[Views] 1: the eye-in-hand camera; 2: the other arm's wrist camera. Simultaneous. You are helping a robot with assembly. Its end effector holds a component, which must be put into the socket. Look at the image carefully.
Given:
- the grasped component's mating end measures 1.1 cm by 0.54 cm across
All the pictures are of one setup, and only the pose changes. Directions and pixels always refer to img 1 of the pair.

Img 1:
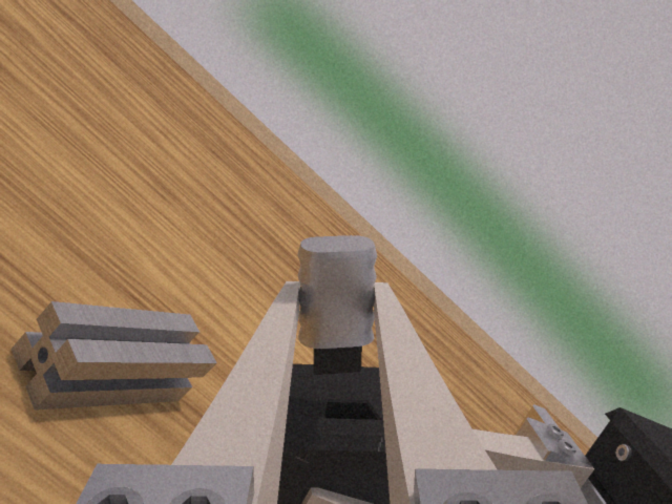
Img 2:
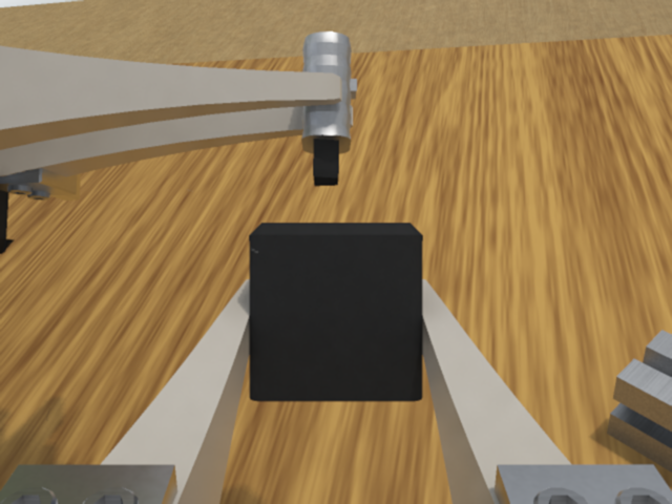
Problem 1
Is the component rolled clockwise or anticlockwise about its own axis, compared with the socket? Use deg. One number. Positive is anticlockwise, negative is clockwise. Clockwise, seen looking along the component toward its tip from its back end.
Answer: +1
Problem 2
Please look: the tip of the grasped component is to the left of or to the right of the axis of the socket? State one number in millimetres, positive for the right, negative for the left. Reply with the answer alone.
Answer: -4.6
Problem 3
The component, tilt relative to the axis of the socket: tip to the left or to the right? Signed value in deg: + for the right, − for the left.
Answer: +7
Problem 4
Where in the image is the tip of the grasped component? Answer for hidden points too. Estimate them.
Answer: (335, 367)

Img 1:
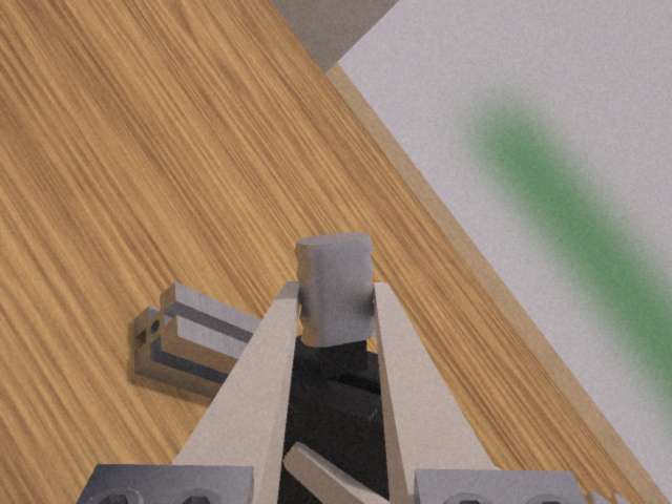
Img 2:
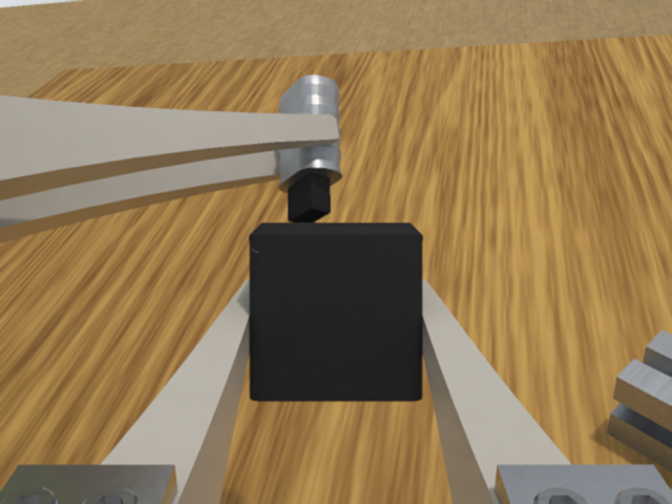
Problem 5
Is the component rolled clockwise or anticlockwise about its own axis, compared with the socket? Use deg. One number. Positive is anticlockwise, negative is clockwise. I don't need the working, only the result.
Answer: +31
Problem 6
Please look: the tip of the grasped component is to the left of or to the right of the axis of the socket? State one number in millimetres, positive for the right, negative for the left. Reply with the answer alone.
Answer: -4.6
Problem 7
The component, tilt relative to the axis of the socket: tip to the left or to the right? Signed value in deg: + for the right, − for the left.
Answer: +17
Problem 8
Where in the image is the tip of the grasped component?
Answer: (341, 369)

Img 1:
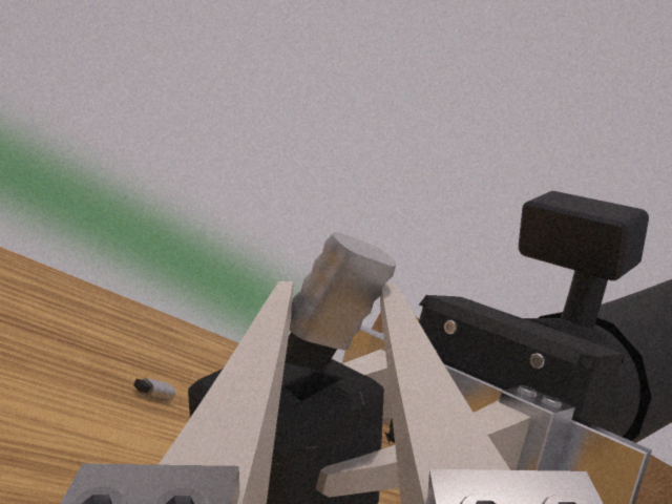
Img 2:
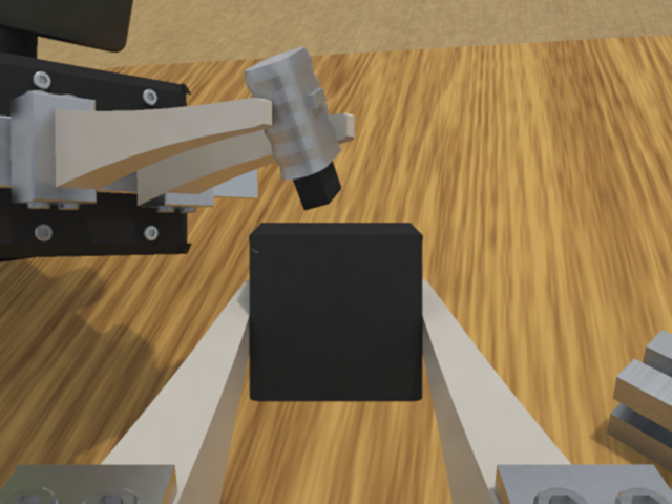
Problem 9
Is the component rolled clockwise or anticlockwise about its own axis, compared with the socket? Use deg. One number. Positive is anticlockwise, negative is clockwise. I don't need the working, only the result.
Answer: -23
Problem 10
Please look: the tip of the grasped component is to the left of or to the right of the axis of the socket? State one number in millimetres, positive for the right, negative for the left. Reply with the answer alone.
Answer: -2.4
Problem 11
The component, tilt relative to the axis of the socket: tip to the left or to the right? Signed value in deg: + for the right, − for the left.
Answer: -28
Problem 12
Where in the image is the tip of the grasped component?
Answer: (300, 360)

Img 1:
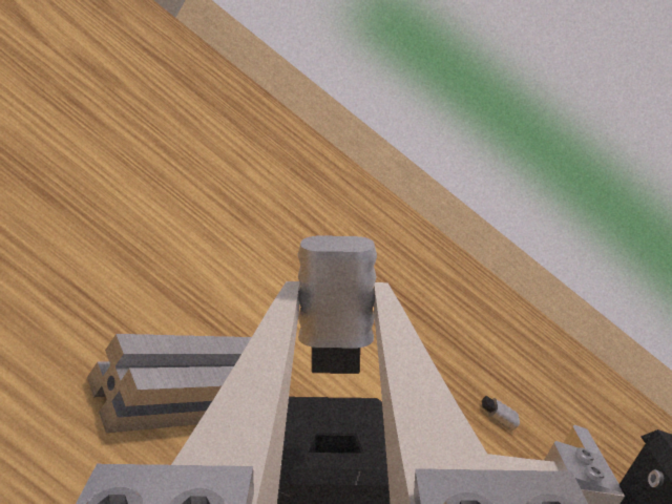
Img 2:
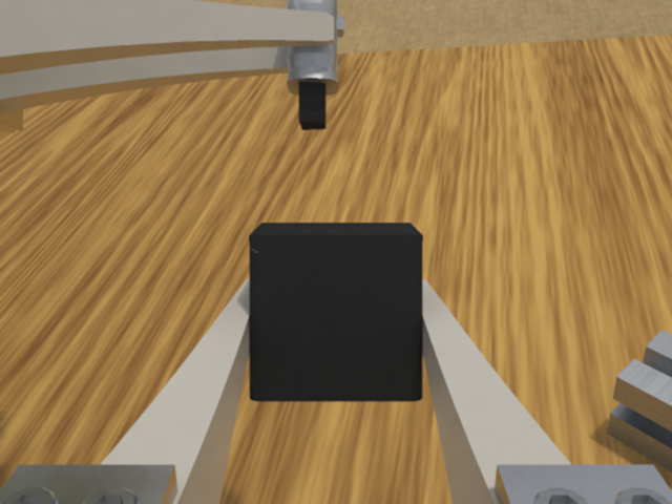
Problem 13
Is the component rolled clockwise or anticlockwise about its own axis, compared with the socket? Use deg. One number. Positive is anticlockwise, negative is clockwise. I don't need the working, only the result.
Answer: 0
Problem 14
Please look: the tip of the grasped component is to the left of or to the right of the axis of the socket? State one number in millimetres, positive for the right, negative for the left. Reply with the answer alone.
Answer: -0.1
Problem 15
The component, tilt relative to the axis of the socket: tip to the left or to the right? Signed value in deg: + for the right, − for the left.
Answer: 0
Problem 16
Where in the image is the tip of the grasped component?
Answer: (335, 367)

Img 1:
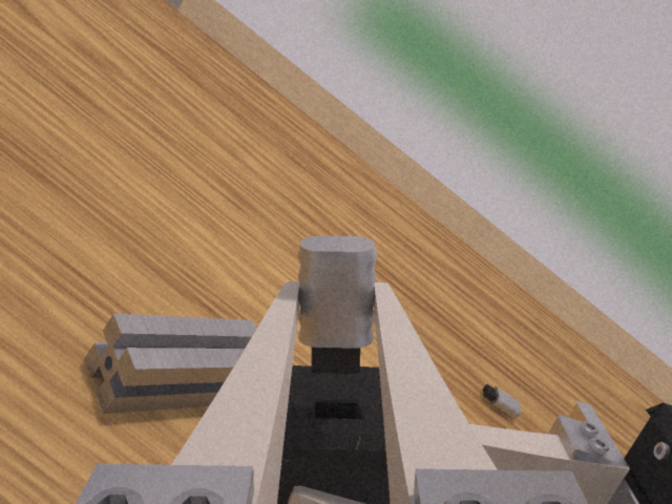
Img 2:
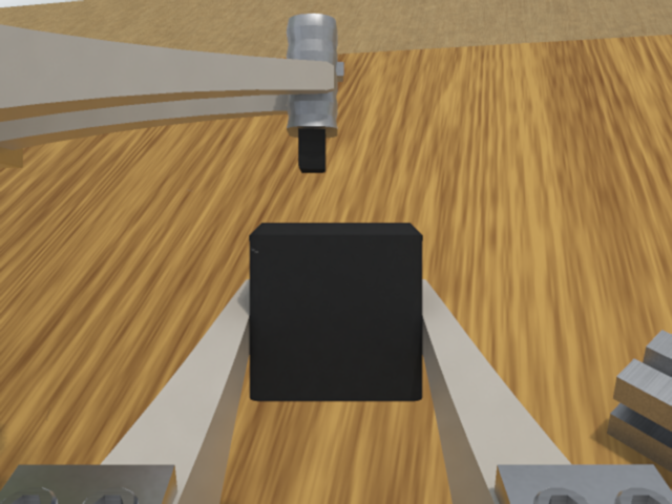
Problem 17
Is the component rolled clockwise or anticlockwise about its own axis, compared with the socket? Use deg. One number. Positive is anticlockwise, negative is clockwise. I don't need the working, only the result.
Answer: 0
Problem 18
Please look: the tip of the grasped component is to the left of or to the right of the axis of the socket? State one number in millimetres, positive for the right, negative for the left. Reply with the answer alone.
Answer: 0.0
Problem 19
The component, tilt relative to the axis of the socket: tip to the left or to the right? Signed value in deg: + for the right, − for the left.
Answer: 0
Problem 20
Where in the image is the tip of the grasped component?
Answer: (335, 367)

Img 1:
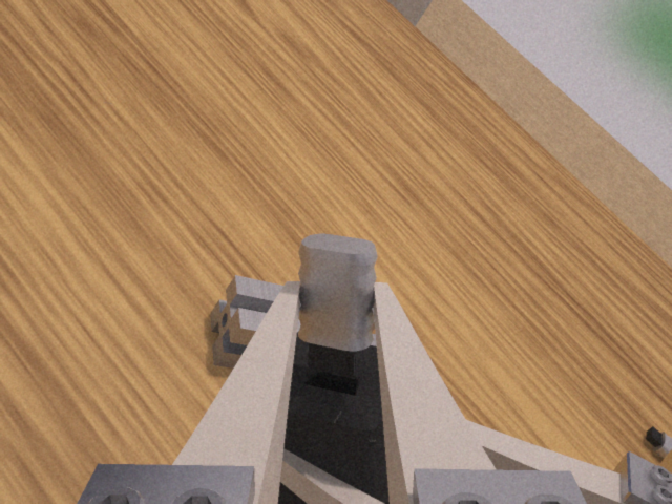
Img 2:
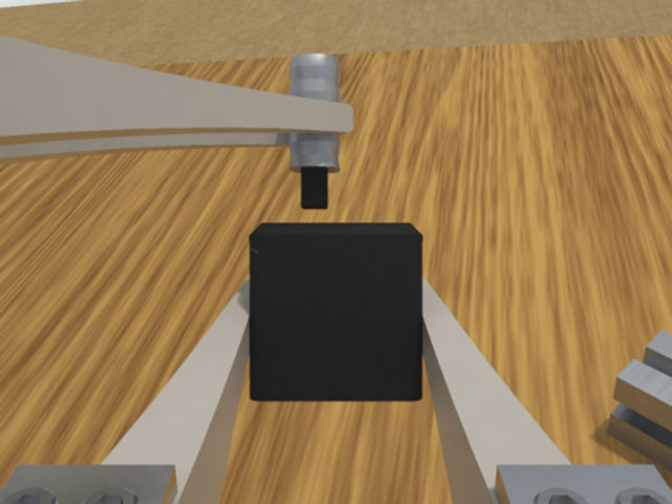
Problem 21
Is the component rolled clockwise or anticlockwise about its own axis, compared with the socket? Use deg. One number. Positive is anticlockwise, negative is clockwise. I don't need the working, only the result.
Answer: 0
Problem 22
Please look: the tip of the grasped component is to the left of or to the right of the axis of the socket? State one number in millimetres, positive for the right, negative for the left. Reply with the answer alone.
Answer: +0.2
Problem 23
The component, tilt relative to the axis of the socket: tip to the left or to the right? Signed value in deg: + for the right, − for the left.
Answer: 0
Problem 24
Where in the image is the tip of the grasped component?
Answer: (334, 367)
